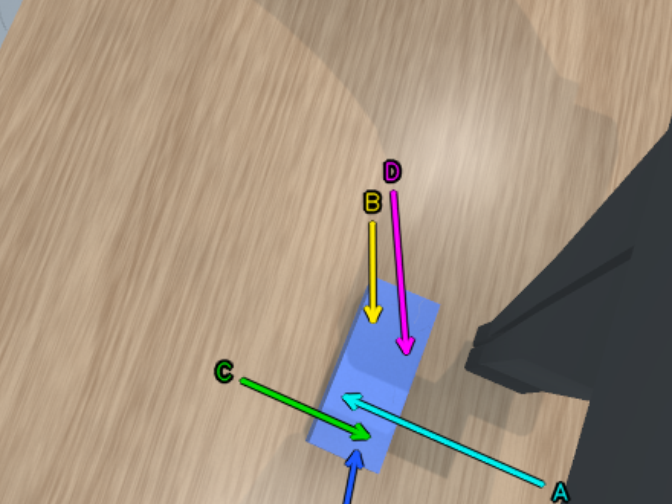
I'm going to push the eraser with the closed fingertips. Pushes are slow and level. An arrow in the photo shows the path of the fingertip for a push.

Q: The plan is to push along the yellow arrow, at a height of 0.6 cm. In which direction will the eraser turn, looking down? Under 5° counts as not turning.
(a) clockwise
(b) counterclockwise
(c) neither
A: c
